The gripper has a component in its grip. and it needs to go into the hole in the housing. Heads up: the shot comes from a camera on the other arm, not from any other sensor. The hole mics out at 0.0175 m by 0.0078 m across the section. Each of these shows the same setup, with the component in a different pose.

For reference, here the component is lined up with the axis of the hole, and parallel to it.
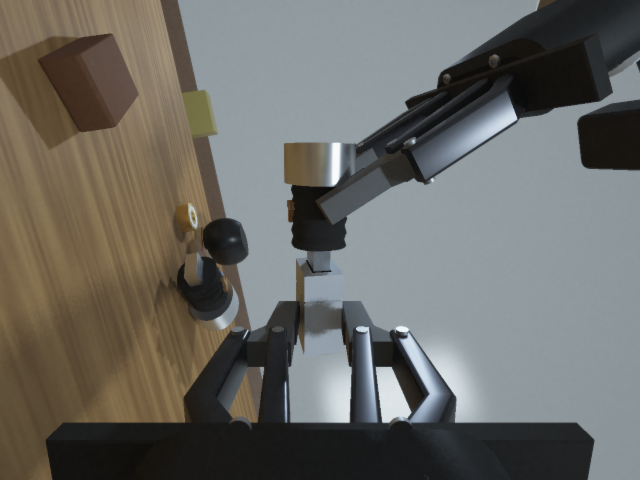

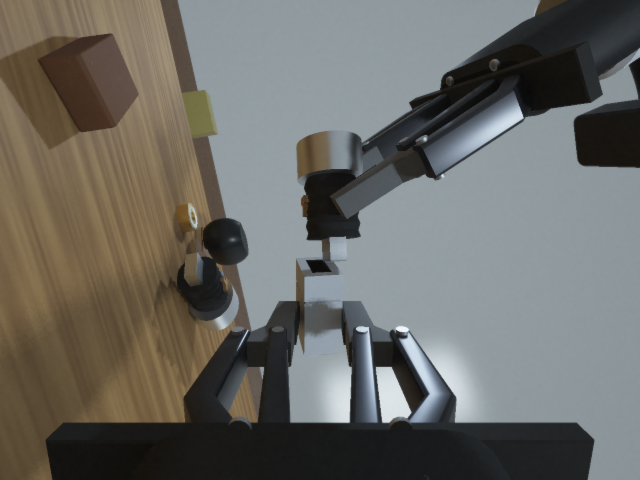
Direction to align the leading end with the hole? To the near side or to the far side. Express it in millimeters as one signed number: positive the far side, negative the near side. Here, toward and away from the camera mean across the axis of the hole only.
1.0
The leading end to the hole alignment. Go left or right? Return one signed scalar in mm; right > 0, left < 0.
-7.7
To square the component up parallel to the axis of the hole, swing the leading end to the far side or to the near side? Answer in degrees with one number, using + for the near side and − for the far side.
-18
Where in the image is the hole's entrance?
(318, 265)
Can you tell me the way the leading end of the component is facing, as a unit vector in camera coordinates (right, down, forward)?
[0.05, 1.00, -0.06]

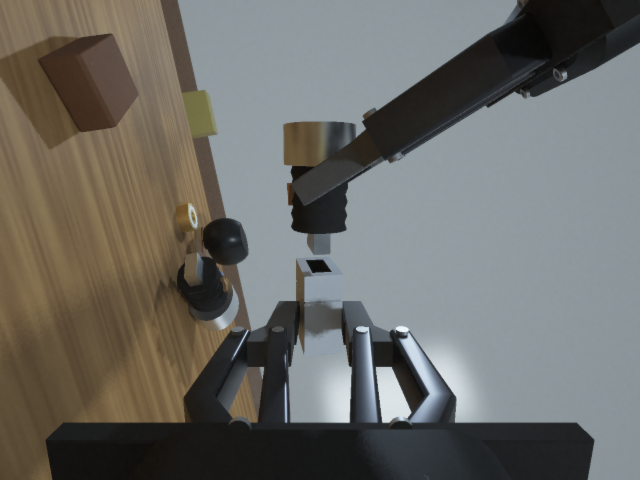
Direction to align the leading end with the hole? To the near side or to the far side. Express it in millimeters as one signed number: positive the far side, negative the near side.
-0.1
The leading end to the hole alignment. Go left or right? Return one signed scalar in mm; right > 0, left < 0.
0.0
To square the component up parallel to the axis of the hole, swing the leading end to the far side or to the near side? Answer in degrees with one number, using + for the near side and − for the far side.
0
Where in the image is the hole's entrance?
(318, 265)
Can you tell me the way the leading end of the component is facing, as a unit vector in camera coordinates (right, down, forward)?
[-0.01, 0.97, 0.25]

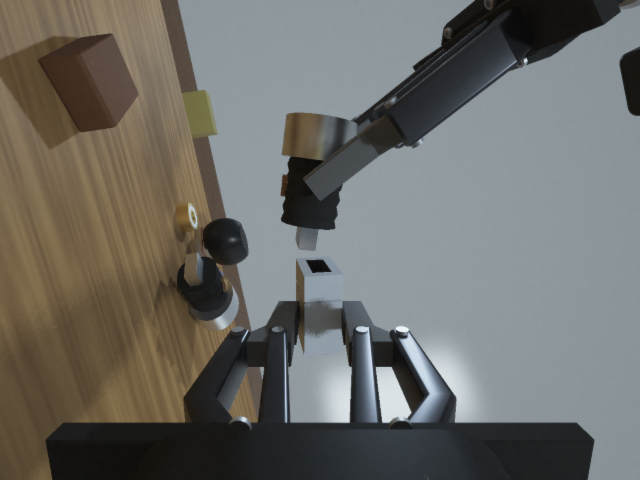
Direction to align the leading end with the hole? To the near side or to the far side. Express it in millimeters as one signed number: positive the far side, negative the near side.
1.1
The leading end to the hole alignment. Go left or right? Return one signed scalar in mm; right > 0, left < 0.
6.3
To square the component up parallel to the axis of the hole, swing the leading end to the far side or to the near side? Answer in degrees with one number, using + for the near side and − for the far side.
-2
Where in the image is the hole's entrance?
(318, 265)
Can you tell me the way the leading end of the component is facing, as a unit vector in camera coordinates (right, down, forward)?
[-0.14, 0.97, 0.21]

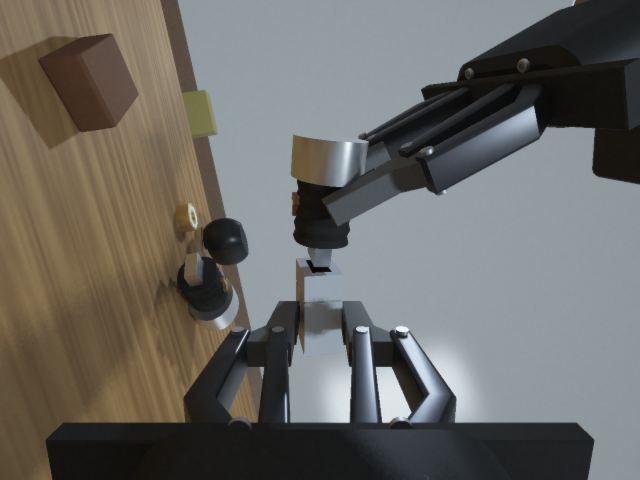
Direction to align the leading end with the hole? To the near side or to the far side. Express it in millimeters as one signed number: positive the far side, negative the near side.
0.0
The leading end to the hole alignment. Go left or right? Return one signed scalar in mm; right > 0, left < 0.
0.0
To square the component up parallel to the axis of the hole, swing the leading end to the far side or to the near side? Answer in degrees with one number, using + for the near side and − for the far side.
6
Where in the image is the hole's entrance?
(318, 265)
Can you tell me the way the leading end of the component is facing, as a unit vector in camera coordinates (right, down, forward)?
[-0.09, 0.93, 0.35]

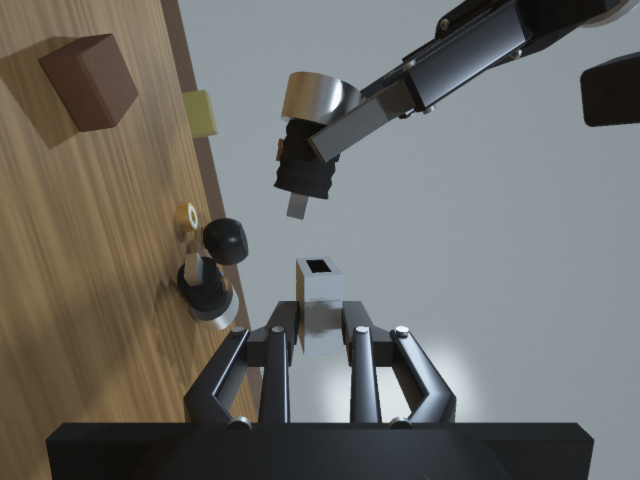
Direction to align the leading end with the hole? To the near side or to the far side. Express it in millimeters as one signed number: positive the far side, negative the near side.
1.2
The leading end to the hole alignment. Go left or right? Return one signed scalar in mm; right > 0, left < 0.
10.3
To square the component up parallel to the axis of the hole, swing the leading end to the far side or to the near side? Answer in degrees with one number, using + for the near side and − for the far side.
-2
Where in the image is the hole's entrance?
(318, 265)
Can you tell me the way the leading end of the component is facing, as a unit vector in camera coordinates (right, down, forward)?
[-0.24, 0.95, 0.20]
